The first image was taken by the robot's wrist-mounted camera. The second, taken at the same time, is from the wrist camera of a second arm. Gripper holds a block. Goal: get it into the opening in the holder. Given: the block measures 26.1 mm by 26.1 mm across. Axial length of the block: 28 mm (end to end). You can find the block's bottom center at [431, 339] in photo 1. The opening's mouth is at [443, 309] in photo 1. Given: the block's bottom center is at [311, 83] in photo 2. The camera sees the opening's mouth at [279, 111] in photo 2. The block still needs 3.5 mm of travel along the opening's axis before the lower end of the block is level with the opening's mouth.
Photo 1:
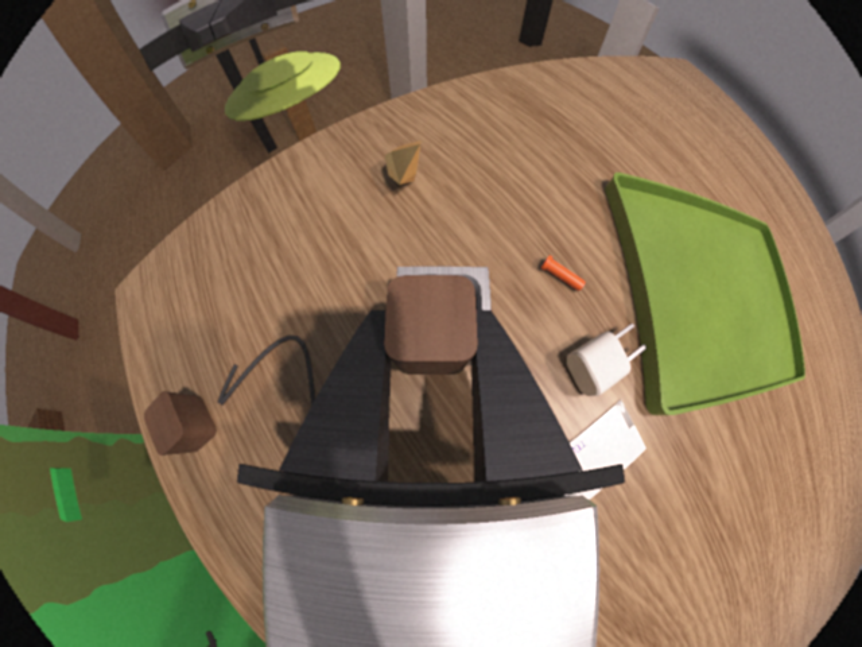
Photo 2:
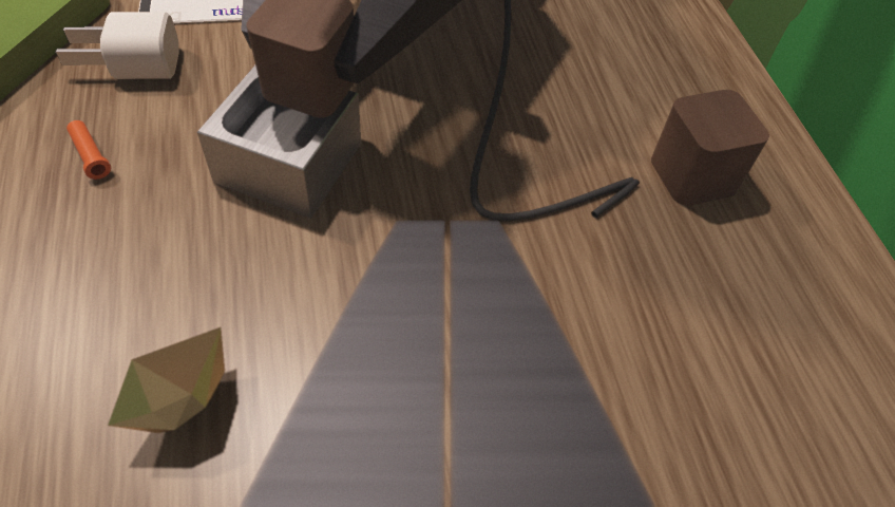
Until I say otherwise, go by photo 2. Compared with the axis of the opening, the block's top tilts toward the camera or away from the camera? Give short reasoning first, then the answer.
If it were straight, the block would be seen about 49° from end-on
It's seen about 47° from end-on
Its top leans 49 - 47 = 2° toward the camera, so its bottom points away from the camera
Answer: Toward

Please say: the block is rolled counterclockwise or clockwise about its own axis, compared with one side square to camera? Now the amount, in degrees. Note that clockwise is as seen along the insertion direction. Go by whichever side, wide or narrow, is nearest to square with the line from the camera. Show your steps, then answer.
Across its bottom, its midline runs from [276, 72] to [346, 95]
Square to the camera, that would run from [271, 88] to [350, 78]
So it's rolled about 34° clockwise
Answer: Clockwise, 34°

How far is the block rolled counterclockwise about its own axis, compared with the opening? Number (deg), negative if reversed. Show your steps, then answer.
Across its bottom, its midline runs from [276, 72] to [346, 95]
Matched to the opening, that would run from [276, 72] to [346, 95]
So it's rolled about 0°
Answer: 0

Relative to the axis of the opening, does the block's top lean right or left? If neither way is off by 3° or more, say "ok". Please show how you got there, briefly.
Bottom at [311, 83]
20 mm back along its center line: [303, 35]
If it were straight, that would be at [304, 34]
The difference has a component of 1.2 px left
At about 3.25 px/mm, that's 1.2 / 3.25 = 0.4 mm
Its top leans asin(0.4 / 20) = 1° that way, so its bottom points right
Answer: ok

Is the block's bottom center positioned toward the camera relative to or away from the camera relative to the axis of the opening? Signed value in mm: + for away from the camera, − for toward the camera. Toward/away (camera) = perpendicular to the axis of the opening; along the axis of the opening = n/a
7.7

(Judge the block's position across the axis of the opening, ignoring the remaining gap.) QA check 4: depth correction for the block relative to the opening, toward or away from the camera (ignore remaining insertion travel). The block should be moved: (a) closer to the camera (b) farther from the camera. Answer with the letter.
a

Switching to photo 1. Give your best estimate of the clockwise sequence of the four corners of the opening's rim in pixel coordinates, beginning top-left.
[405, 274], [480, 274], [484, 348], [403, 348]

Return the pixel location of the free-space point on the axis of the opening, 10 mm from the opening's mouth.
[444, 301]

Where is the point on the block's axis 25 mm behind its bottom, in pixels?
[430, 318]

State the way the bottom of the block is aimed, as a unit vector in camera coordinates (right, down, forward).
[0.00, 0.30, 0.95]

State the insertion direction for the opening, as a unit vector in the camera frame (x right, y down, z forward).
[0.00, 0.26, 0.96]

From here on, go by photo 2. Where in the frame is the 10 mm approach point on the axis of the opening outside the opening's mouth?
[275, 88]

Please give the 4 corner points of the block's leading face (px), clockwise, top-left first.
[295, 48], [363, 70], [327, 121], [256, 97]

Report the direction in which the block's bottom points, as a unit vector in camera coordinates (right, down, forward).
[-0.04, 0.55, 0.83]

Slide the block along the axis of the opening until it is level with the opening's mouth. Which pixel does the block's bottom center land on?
[312, 91]

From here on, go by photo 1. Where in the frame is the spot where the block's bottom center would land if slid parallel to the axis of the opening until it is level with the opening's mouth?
[431, 341]

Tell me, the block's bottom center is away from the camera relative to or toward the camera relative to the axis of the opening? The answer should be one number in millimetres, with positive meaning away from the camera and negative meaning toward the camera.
-13.3

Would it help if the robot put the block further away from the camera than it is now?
Yes

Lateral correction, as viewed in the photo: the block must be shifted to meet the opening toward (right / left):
Right

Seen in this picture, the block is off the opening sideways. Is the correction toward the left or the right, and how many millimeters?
Toward the right, 3.9 mm
